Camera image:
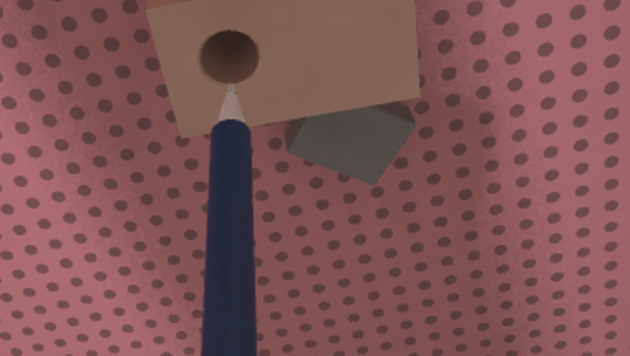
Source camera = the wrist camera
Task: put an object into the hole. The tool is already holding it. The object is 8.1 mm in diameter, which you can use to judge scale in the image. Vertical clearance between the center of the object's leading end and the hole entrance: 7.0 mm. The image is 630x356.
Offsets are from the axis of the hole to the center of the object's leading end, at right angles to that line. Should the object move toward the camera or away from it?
toward
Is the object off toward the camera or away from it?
away
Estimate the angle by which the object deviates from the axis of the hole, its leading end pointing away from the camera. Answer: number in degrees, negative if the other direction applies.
-9
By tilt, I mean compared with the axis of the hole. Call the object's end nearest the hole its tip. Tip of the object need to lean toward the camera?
No
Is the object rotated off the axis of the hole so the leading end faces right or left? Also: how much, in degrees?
Right, 1°
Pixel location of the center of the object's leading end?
(231, 85)
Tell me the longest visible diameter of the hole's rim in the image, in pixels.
59 px
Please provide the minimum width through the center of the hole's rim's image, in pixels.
53 px
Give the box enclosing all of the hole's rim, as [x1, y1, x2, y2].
[200, 31, 259, 85]
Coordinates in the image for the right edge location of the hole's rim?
(259, 58)
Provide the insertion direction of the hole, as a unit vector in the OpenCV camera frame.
[0.00, -0.52, 0.86]
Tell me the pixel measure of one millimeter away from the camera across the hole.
4.1
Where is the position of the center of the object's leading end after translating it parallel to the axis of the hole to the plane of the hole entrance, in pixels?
(231, 70)
